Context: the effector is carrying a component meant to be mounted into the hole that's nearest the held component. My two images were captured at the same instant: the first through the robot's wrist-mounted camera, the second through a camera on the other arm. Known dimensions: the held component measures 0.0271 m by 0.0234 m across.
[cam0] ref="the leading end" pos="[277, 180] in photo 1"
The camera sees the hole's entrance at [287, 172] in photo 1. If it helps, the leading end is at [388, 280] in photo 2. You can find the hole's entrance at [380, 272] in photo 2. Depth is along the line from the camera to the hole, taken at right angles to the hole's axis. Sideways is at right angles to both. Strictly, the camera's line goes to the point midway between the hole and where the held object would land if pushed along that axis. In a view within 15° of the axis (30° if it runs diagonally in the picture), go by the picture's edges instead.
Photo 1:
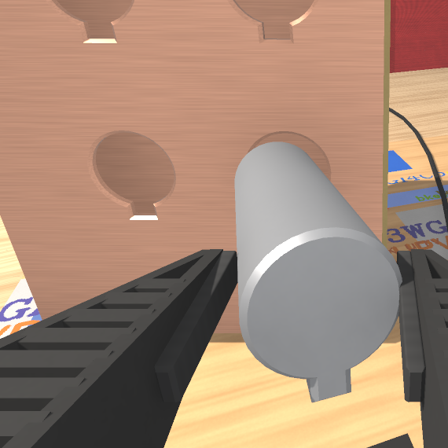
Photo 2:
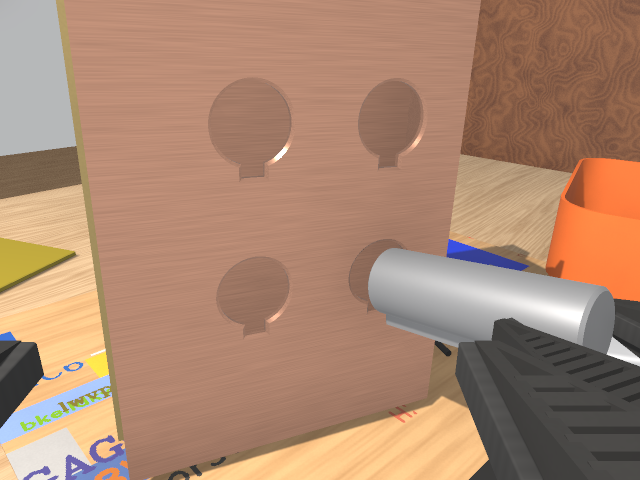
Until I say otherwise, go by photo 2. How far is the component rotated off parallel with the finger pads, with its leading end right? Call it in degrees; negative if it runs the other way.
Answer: -18

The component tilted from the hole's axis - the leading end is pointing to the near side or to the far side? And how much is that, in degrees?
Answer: 8° to the near side

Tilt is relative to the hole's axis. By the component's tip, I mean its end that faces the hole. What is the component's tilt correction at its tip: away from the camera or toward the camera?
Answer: The tip needs 8° away from the camera.

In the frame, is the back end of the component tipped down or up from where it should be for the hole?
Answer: up

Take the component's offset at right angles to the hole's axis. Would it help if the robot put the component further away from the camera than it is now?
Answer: Yes
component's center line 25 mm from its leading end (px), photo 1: [287, 208]
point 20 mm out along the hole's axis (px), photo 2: [410, 296]
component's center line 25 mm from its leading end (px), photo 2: [449, 295]
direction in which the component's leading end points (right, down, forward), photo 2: [-0.67, -0.13, 0.73]
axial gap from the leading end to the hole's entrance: 7.9 mm
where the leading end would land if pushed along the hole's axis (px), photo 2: [377, 271]
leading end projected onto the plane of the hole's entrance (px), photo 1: [282, 169]
